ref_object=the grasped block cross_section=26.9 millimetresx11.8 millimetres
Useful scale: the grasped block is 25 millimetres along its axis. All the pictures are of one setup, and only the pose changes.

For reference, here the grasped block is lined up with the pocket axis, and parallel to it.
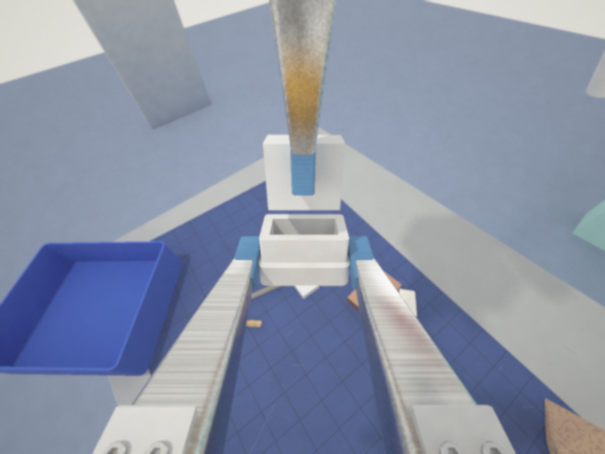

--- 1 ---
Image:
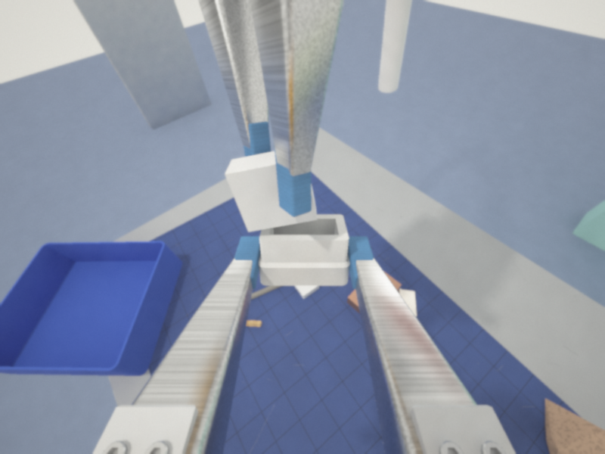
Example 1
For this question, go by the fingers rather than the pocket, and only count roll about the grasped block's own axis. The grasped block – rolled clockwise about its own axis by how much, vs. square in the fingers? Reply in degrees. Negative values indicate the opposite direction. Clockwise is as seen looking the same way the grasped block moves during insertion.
31
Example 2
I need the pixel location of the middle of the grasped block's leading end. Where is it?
[283, 217]

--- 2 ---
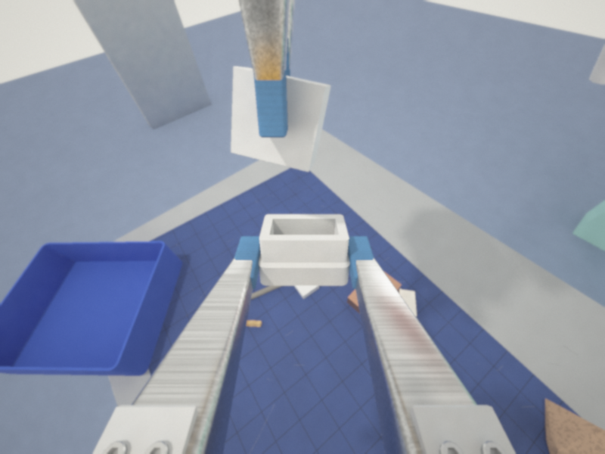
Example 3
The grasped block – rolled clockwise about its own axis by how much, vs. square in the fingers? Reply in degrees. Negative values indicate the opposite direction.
13
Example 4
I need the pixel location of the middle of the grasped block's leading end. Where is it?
[274, 157]

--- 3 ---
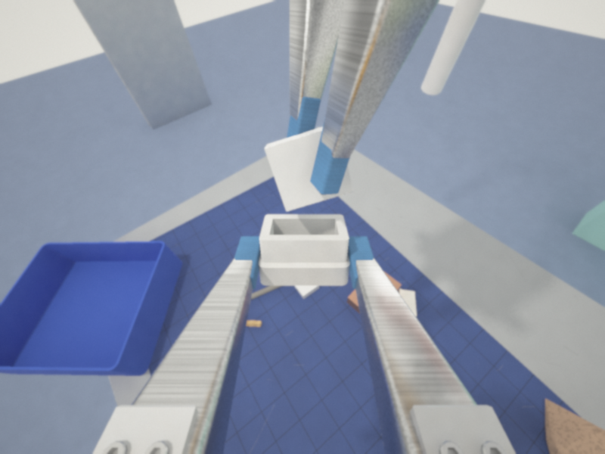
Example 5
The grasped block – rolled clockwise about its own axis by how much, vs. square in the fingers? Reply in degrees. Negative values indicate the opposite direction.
17
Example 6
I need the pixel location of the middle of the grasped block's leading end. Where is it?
[318, 197]

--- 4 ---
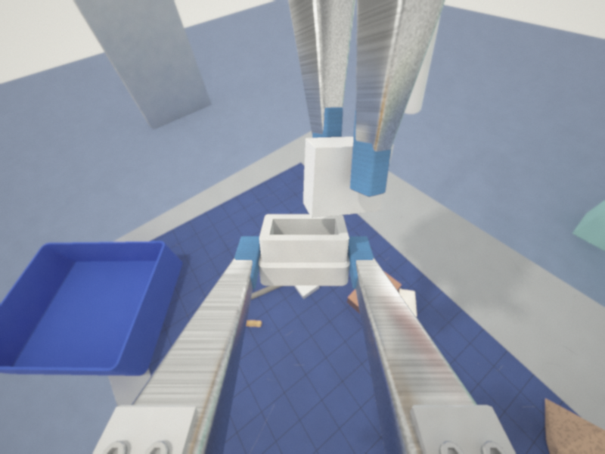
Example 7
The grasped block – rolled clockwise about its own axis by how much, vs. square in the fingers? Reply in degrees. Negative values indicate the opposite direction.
15
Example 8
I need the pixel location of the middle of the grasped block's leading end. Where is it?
[340, 207]

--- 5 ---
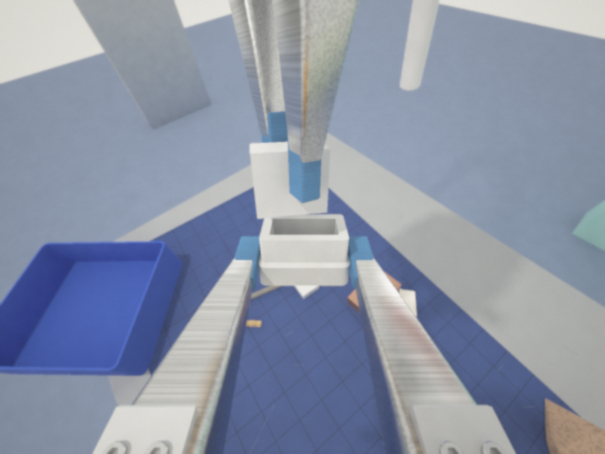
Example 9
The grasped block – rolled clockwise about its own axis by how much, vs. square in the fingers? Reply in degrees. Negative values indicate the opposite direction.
19
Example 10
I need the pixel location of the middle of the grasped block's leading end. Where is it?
[290, 208]

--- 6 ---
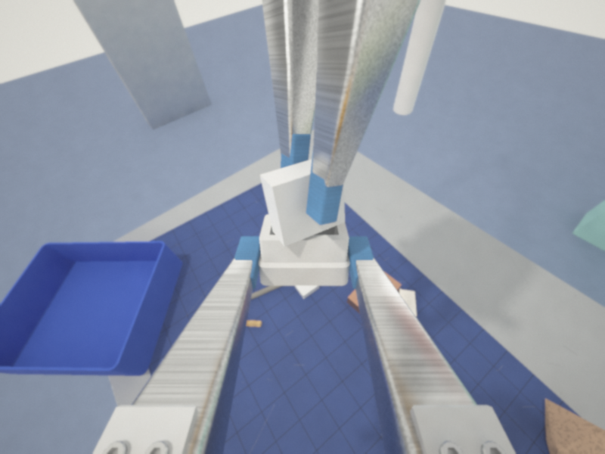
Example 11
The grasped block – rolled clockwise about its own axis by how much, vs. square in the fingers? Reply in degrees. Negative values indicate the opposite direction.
3
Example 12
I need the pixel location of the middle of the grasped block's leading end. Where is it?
[308, 226]

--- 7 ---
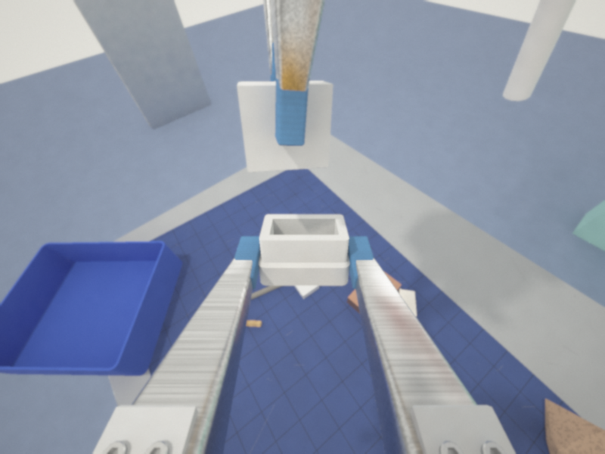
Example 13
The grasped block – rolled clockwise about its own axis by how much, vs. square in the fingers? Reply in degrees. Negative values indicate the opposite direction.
0
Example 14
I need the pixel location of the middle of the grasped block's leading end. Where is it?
[286, 163]
